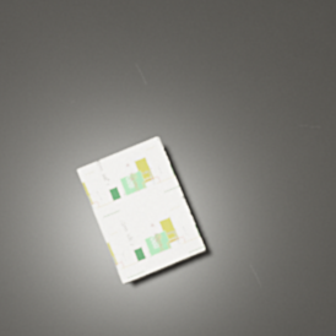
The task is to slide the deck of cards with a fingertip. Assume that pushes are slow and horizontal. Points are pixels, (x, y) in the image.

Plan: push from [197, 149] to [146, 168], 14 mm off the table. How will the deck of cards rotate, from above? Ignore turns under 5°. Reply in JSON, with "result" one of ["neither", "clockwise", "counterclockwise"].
{"result": "counterclockwise"}
